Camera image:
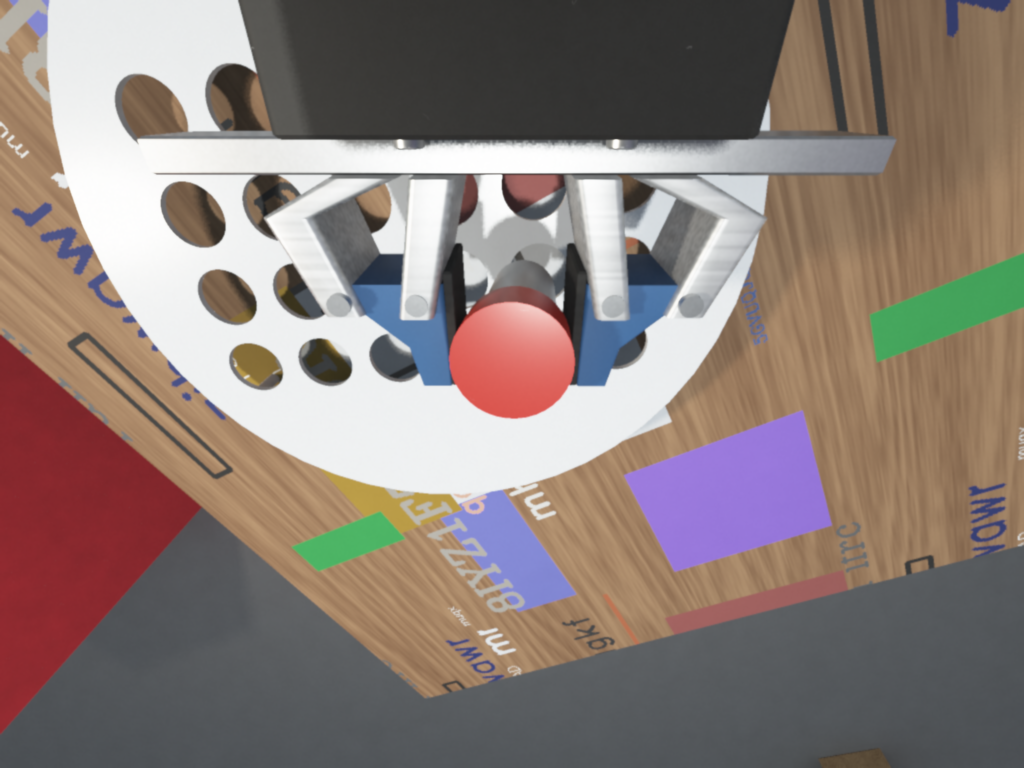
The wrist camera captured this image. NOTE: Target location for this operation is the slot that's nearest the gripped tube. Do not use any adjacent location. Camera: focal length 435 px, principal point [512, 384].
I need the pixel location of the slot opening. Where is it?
[539, 274]
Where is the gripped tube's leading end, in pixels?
[523, 291]
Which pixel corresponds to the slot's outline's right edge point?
[569, 273]
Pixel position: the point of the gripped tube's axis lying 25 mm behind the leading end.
[520, 310]
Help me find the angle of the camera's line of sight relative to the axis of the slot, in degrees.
15
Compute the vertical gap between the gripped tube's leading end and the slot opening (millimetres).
15.8
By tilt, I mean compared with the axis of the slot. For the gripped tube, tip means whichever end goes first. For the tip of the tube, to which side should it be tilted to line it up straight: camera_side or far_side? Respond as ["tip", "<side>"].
["tip", "camera_side"]
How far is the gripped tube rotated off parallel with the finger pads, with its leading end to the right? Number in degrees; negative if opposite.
3
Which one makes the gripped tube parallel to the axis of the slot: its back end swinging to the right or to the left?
Right
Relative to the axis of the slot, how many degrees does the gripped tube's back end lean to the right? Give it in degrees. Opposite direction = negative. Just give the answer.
-2
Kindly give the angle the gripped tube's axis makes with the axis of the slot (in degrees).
5
